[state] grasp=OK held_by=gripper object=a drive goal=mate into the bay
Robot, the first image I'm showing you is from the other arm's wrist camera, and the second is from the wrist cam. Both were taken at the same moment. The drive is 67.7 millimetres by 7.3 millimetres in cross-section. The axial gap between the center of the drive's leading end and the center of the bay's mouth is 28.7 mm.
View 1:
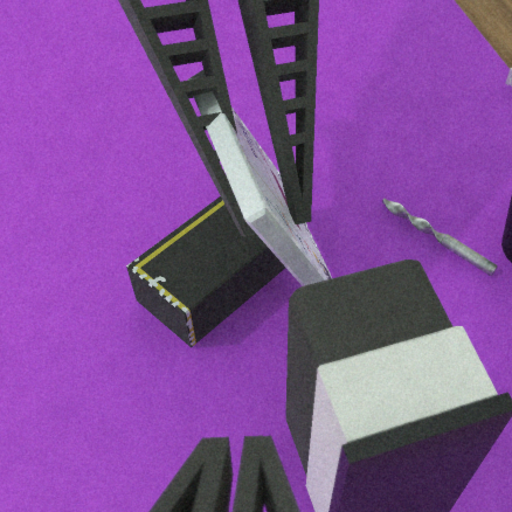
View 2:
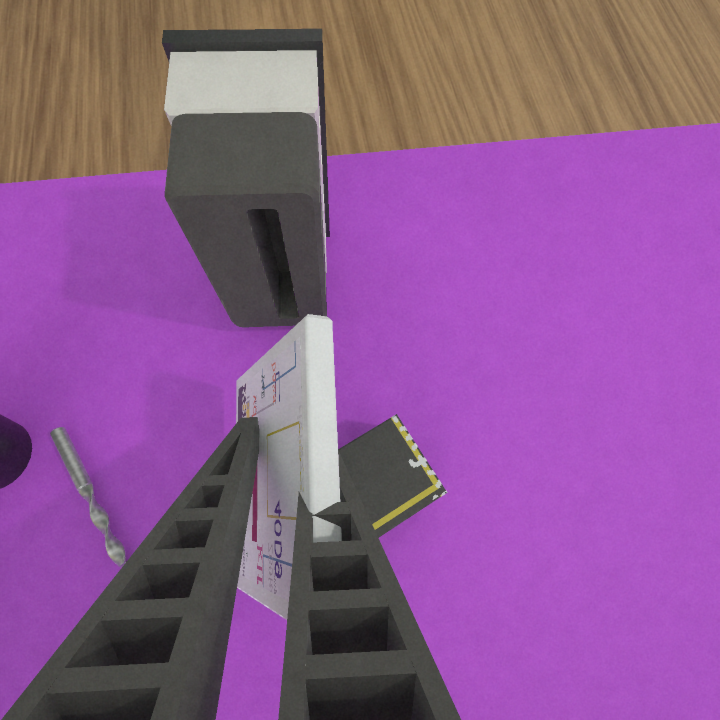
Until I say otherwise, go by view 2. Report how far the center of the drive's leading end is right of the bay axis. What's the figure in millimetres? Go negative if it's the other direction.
-0.8
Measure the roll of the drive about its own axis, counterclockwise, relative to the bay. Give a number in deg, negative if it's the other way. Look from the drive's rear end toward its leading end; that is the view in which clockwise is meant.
-25.4
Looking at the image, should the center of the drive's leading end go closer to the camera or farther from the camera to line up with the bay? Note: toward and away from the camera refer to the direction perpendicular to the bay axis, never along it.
farther
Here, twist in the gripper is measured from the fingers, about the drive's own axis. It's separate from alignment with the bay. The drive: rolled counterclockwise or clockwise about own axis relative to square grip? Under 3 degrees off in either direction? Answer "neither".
clockwise
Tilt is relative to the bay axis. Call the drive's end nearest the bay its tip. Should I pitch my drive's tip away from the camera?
Yes.
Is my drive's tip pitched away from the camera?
No.
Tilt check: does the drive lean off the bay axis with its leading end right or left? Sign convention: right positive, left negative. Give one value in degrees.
-0.9
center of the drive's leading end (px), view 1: (302, 271)
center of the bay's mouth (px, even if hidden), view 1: (331, 350)
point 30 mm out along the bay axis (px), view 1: (300, 276)
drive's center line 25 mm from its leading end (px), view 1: (278, 218)
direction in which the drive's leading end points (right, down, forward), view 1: [0.36, 0.79, -0.50]
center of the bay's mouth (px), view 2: (278, 275)
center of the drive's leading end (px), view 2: (275, 352)
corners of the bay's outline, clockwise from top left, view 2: (246, 209), (277, 209), (299, 318), (279, 319)
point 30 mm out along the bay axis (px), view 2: (277, 361)
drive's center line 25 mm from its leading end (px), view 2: (276, 436)
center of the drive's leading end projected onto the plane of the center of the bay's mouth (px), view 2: (275, 268)
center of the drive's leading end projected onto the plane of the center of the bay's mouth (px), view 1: (332, 343)
